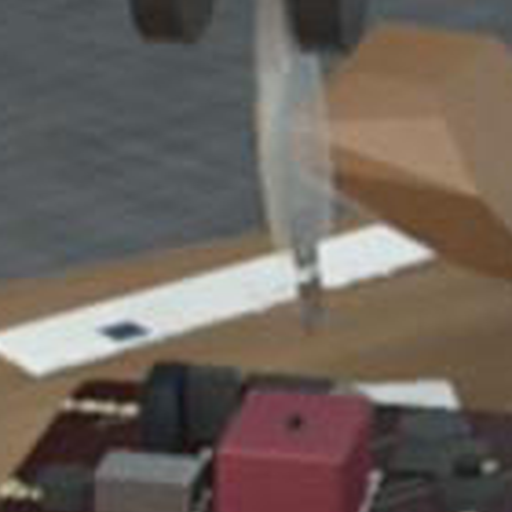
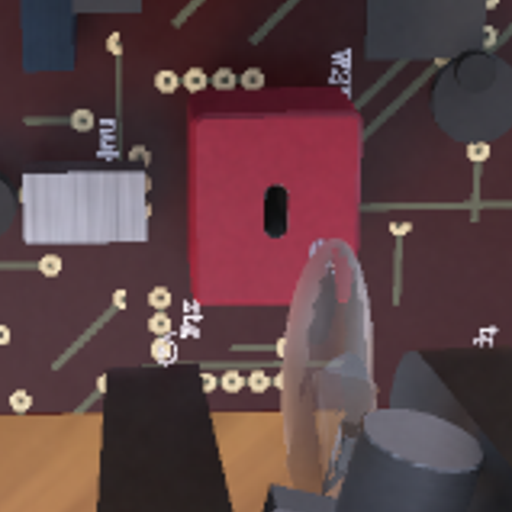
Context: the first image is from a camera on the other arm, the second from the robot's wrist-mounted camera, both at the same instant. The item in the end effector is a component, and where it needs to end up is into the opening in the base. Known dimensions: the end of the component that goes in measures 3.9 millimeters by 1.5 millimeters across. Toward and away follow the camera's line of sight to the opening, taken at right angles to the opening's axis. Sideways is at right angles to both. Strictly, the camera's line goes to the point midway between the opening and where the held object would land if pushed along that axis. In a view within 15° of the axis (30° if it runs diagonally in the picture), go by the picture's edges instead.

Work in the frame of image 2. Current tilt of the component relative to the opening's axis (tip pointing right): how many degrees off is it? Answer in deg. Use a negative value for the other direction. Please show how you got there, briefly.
Tip at (316, 253)
30 mm back along its center line: (331, 432)
If it were straight, that would be at (373, 407)
The difference has a component of 48.1 px left
At about 17.98 px/mm, that's 48.1 / 17.98 = 2.7 mm
Its back end leans asin(2.7 / 30) = 5° that way, so its tip points right
Answer: +5
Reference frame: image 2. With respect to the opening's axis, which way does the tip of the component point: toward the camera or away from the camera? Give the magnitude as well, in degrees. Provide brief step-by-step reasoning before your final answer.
Tip at (316, 253)
30 mm back along its center line: (331, 432)
If it were straight, that would be at (373, 407)
The difference has a component of 11.9 px away from the camera
At about 16.35 px/mm, that's 11.9 / 16.35 = 0.7 mm
Its back end leans asin(0.7 / 30) = 1° that way, so its tip points toward the camera
Answer: toward, 1°
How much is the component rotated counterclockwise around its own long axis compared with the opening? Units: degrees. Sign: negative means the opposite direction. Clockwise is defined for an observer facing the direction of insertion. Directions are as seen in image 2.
-13
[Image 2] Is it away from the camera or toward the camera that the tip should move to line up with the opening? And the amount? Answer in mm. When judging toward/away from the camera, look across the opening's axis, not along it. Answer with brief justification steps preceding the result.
Image 2: tip at (316, 253), opening at (276, 211)
Image 1: tip at (313, 330), opening at (295, 421)
Let g be the gap along the axis, d the offset away from image 2's camera, and s the offset to the right in image 2
s ≈ 1.8 mm
In image 2 it looks 3.9 mm out along the axis: 0.27 g + 0.96 d - 0.03 s = 3.9
In image 1 it looks 9.4 mm out along the axis: 0.91 g - 0.42 d + 0.05 s = 9.4
Solving: g = 10.7 mm, d = 1.1 mm
Answer: toward, 1.1 mm
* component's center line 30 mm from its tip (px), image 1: (285, 52)
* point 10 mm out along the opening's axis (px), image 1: (294, 334)
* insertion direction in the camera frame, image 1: [-0.02, 0.90, 0.43]
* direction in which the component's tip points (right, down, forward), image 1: [0.06, 0.88, 0.47]
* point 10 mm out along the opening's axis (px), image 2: (287, 246)
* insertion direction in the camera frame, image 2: [0.02, -0.35, 0.94]
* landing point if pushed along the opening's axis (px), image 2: (301, 216)
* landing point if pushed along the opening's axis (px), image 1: (314, 424)
